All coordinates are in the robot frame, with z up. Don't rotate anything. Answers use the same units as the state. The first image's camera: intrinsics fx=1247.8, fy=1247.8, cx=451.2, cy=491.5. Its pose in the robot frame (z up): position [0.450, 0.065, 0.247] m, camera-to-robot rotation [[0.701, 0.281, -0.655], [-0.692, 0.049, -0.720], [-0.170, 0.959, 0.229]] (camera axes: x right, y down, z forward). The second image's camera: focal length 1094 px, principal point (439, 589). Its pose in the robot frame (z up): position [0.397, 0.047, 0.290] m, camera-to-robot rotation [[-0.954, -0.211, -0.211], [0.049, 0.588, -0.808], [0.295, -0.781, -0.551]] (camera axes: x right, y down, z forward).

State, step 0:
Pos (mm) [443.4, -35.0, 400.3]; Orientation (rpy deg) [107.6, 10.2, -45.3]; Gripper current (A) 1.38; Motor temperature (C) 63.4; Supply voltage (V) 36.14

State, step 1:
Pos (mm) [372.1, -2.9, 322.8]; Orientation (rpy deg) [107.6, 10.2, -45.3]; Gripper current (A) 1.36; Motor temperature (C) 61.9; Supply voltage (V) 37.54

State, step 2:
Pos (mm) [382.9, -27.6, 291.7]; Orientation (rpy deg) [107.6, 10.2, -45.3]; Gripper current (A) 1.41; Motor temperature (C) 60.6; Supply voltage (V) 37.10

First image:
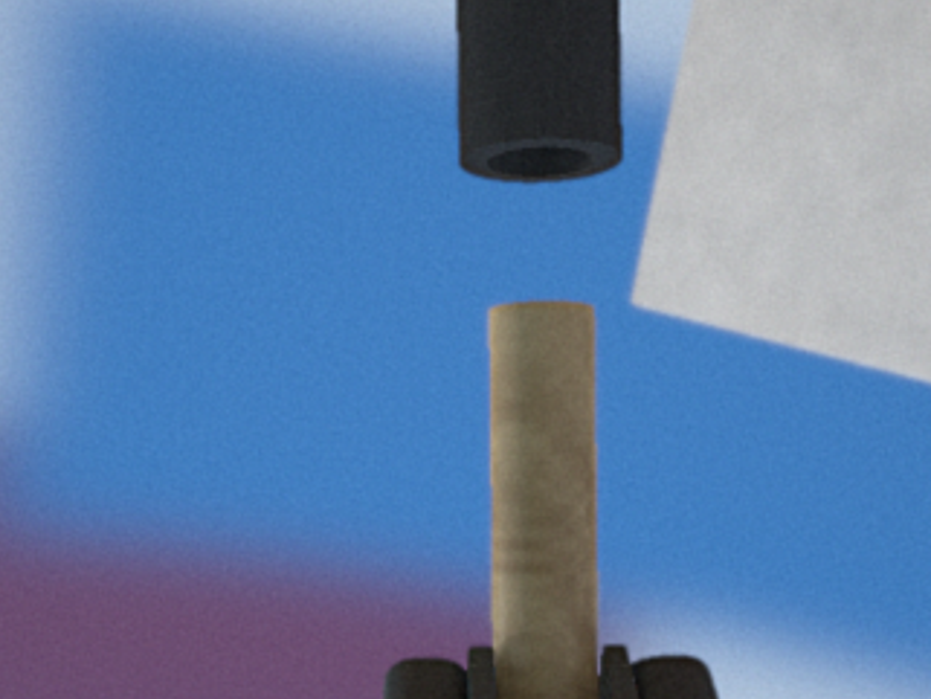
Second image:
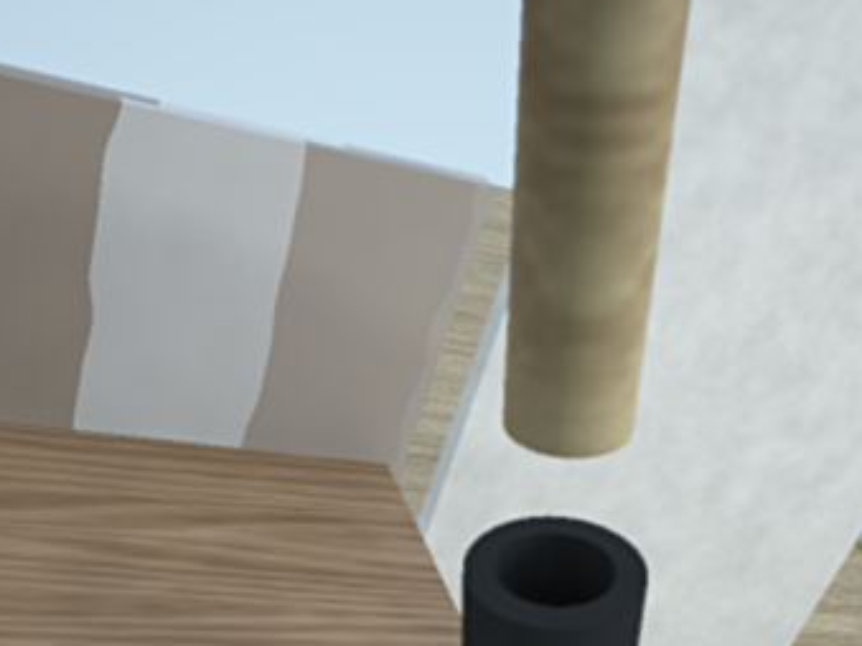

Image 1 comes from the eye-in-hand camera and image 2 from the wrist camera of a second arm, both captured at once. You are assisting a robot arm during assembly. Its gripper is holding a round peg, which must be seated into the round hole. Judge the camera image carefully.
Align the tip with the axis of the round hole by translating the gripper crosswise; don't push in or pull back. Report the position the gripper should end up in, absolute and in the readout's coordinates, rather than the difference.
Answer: [383.0, -27.6, 291.7]
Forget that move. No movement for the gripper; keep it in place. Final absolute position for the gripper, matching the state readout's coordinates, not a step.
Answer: [382.9, -27.6, 291.7]
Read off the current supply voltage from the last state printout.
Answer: 37.10 V
